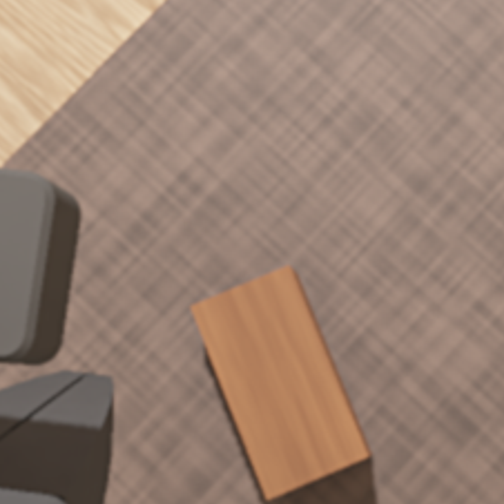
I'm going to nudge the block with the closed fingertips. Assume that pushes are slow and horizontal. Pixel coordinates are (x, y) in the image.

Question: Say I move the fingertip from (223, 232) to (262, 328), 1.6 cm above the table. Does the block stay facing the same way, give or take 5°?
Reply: Yes.
